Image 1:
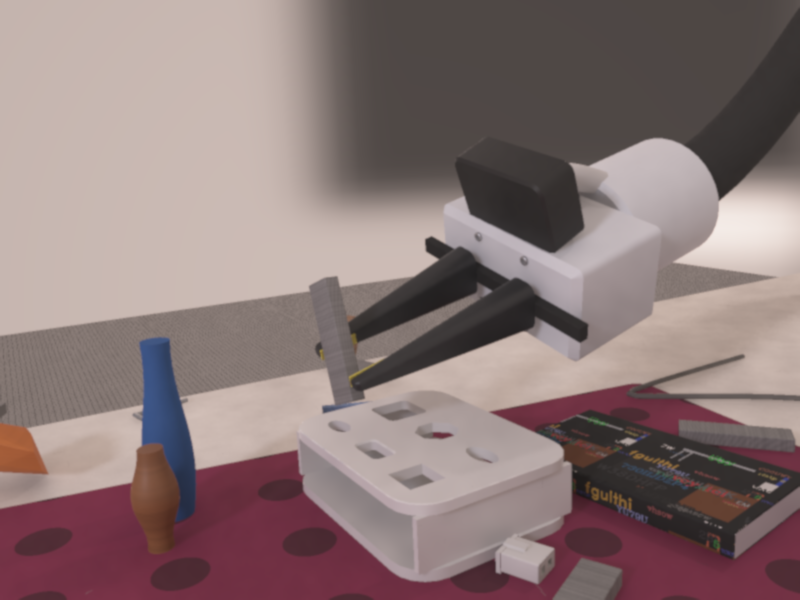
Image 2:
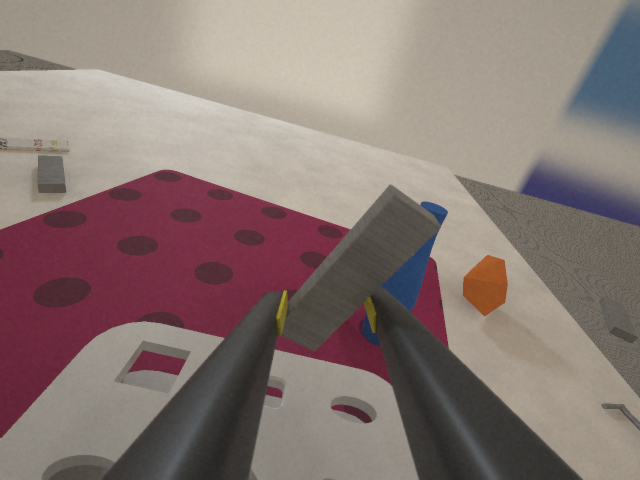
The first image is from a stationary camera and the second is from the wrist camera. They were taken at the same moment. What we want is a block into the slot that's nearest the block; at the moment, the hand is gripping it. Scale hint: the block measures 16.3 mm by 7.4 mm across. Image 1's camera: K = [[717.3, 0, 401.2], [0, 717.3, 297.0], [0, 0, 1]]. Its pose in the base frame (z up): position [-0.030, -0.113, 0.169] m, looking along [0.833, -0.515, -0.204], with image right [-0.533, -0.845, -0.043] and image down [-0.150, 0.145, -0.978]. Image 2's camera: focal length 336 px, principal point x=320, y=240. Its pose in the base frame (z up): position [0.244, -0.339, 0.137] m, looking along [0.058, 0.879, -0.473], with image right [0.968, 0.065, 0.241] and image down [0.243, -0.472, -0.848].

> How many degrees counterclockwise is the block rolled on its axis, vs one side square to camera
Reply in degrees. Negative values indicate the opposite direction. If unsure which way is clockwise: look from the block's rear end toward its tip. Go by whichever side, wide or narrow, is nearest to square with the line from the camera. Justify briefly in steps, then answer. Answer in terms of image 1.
Across its tip, its midline runs from x=343, y=404 to x=356, y=400
Square to the camera, that would run from x=342, y=404 to x=358, y=400
So it's rolled about 31° counterclockwise
Answer: 31

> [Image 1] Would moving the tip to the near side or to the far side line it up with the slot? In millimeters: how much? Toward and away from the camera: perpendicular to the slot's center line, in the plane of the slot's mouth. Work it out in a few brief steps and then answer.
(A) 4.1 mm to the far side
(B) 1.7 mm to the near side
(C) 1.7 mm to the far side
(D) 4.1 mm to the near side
Image 1: tip at x=350, y=402, slot at x=374, y=448
Image 2: tip at x=295, y=333, slot at x=256, y=387
Let g be the gap along the axis, d the offset away from image 1's camera, and s the offset to the right in image 1
s ≈ -10.0 mm
In image 1 it looks 21.6 mm out along the axis: 0.92 g + 0.4 d + 0.01 s = 21.6
In image 2 it looks 8.5 mm across the axis (right is positive): 0.87 d - 0.49 s = 8.5
Solving: g = 21.8 mm, d = 4.1 mm
Answer: D

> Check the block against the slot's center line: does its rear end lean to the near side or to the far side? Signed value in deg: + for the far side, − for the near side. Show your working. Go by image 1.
If it were straight, the block would be seen about 70° from end-on
It's seen about 90° from end-on
Its rear end leans 90 - 70 = 20° to the far side, so its tip points to the near side
Answer: 20

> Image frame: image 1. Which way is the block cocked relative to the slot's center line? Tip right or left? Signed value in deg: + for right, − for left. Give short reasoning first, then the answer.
Tip at x=350, y=402
50 mm back along its center line: x=326, y=297
If it were straight, that would be at x=343, y=295
The difference has a component of 18.1 px left
At about 2.2 px/mm, that's 18.1 / 2.2 = 8.2 mm
Its rear end leans asin(8.2 / 50) = 9° that way, so its tip points right
Answer: 9

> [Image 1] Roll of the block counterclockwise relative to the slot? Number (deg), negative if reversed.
5

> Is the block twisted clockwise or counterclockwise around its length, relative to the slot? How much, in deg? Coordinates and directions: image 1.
5° counterclockwise
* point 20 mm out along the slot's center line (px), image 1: x=372, y=407
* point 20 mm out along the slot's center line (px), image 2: x=265, y=347
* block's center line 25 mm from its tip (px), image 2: x=340, y=285
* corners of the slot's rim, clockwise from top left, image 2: x=232, y=368, x=286, y=380, x=281, y=407, x=223, y=395
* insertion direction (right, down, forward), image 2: [-0.24, 0.85, 0.47]
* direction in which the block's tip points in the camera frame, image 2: [-0.58, 0.70, 0.42]
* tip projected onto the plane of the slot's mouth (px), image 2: x=282, y=376
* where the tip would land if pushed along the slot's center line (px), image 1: x=352, y=446
